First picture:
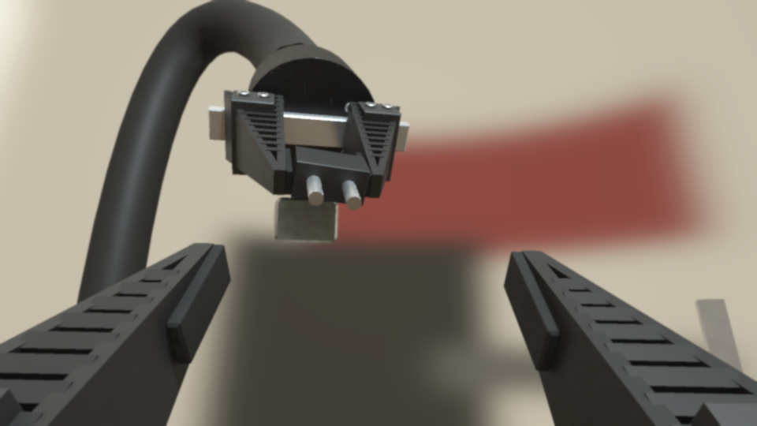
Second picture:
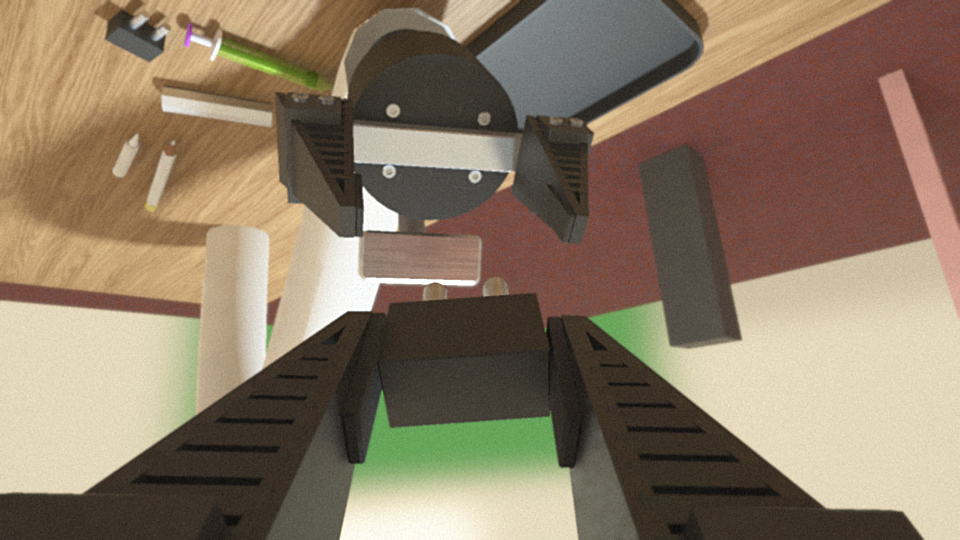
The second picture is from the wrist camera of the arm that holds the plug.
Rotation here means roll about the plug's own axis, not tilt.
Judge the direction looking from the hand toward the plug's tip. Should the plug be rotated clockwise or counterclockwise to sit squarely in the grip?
clockwise
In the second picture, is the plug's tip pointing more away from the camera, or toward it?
away
